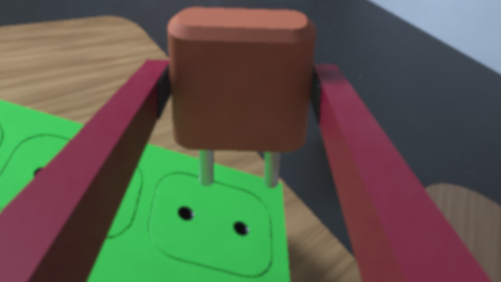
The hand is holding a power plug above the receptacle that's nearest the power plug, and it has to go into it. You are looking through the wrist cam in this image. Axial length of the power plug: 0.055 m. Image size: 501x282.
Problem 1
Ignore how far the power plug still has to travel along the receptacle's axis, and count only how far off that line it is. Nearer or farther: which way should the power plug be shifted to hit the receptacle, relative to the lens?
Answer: Farther

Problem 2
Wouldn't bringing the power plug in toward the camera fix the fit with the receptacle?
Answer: No

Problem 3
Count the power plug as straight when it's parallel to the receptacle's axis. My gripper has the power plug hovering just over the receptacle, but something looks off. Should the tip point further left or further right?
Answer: Further left.

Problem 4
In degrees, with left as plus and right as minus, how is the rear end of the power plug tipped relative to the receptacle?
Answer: +19°

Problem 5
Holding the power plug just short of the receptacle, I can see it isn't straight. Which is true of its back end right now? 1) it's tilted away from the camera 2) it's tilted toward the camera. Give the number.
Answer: 2
